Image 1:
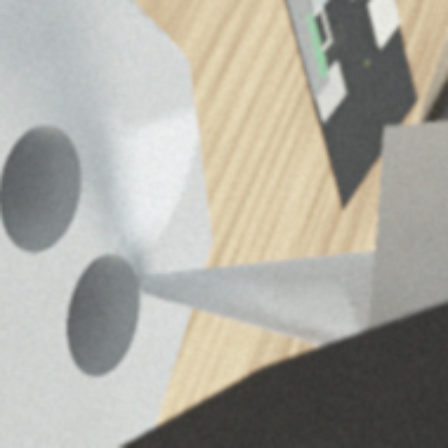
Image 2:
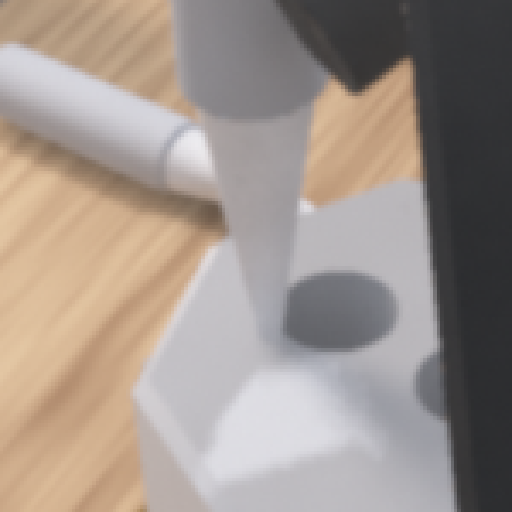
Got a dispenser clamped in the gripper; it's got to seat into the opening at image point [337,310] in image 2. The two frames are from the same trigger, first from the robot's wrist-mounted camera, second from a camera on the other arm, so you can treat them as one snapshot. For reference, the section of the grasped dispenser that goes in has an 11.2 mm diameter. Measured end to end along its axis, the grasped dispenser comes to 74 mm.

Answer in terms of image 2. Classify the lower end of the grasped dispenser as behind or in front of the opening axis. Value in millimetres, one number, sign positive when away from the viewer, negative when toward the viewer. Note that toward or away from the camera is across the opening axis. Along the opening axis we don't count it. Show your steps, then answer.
Image 2: leading end at [270, 334], opening at [337, 310]
Image 1: leading end at [148, 284], opening at [104, 314]
Let g be the gap along the axis, d the offset away from image 2's camera, and s the offset to the right in image 2
s ≈ -6.8 mm
In image 2 it looks -2.1 mm out along the axis: 0.75 g + 0.66 d + 0.01 s = -2.1
In image 1 it looks -3.6 mm across the axis (down is positive): 1.0 d + 0.05 s = -3.6
Solving: g = 0.2 mm, d = -3.3 mm
Answer: -3.3

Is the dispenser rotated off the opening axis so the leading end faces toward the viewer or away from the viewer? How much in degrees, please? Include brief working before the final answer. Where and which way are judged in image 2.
Leading end at [270, 334]
30 mm back along its center line: [254, 83]
If it were straight, that would be at [252, 81]
The difference has a component of 1.8 px toward the viewer
At about 6.51 px/mm, that's 1.8 / 6.51 = 0.3 mm
Its back end leans asin(0.3 / 30) = 1° that way, so its leading end points away from the viewer
Answer: Away, 1 deg
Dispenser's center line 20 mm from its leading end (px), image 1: [308, 298]
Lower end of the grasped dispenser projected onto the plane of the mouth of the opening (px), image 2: [270, 336]
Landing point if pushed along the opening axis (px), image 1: [146, 284]

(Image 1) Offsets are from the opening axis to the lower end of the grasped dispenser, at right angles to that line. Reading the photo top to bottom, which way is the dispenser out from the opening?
Toward the top
